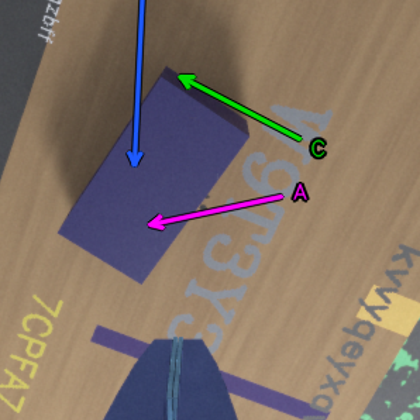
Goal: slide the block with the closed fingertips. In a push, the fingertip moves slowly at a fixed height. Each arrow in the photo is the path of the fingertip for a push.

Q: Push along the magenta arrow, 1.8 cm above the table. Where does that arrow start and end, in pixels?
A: From [281, 196] to [150, 224]

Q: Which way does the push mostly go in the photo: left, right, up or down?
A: left

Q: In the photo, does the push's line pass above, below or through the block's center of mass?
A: Below it

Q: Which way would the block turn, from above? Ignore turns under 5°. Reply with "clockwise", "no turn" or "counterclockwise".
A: clockwise
